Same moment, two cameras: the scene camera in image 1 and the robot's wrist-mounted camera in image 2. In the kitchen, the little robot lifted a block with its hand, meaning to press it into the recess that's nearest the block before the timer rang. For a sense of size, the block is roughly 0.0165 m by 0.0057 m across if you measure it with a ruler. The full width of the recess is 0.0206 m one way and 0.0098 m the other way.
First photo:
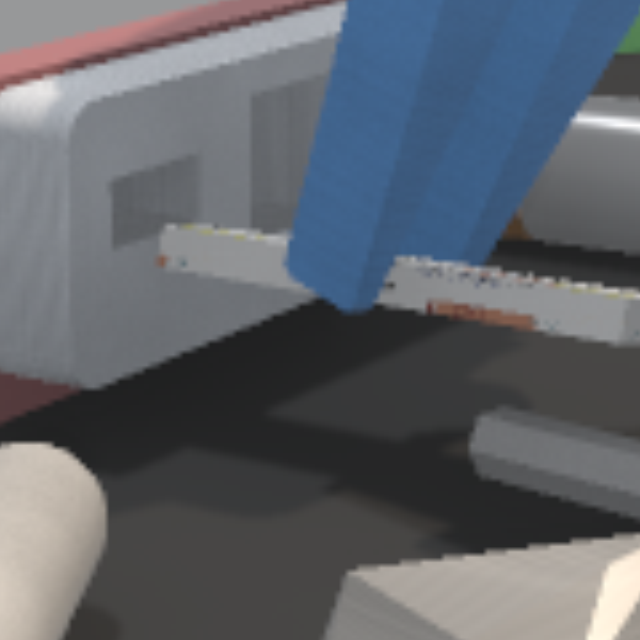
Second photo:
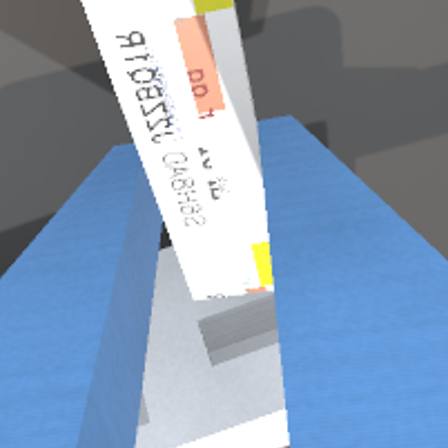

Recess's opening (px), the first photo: (156, 200)
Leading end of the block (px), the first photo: (193, 247)
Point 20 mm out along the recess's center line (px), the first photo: (275, 218)
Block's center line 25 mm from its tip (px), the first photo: (345, 271)
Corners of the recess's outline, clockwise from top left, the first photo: (110, 180), (199, 152), (199, 219), (111, 250)
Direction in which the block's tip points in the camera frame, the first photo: [-0.86, -0.08, 0.51]
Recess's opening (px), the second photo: (258, 323)
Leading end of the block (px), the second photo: (238, 281)
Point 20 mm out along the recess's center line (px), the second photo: (241, 260)
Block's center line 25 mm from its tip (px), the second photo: (214, 192)
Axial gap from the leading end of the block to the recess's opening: 5.8 mm
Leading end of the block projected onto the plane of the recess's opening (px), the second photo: (243, 298)
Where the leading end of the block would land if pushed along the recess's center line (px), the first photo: (160, 241)
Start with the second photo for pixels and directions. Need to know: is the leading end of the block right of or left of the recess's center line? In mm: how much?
Left, 1.4 mm
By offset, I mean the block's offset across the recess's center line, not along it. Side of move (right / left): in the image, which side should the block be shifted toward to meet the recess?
Right
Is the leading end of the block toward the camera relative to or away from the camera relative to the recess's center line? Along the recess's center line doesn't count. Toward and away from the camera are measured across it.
Away
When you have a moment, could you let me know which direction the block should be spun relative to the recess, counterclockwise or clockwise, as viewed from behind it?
Counterclockwise
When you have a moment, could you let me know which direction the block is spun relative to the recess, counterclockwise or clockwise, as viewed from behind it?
Clockwise
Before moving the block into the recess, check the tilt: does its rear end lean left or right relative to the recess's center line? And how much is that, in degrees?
0 degrees
